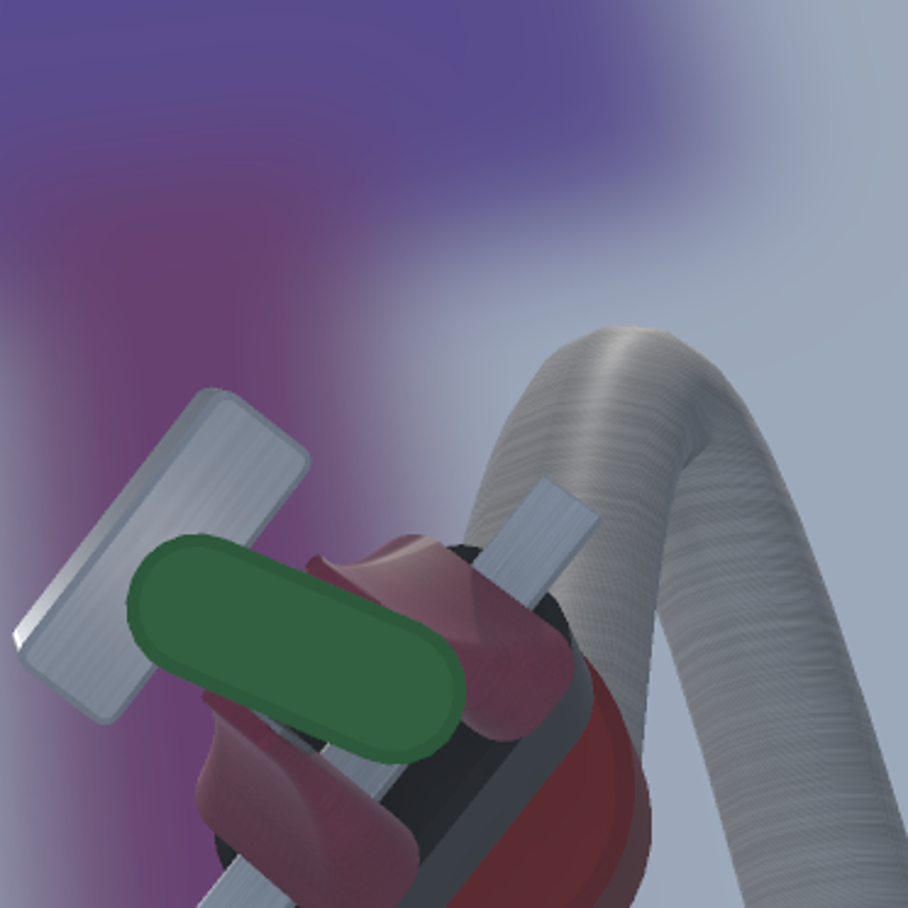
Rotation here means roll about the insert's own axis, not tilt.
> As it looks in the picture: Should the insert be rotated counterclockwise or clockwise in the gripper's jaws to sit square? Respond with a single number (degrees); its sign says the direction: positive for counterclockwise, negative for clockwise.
-16
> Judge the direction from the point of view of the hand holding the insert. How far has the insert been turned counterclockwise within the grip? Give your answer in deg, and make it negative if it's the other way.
-16
